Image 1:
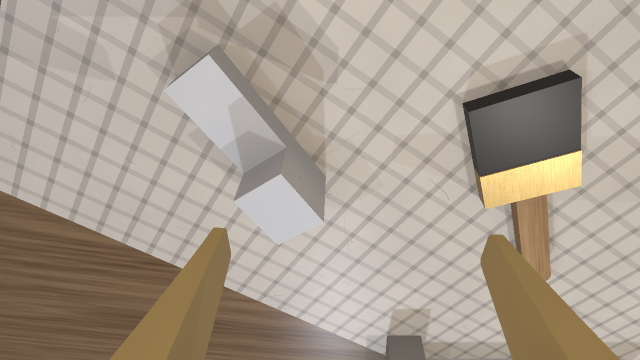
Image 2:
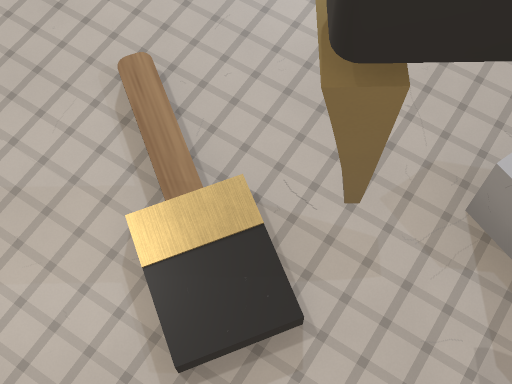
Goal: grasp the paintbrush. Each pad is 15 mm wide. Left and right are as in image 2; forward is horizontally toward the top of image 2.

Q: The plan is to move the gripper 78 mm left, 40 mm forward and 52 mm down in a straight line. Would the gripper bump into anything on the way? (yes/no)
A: no
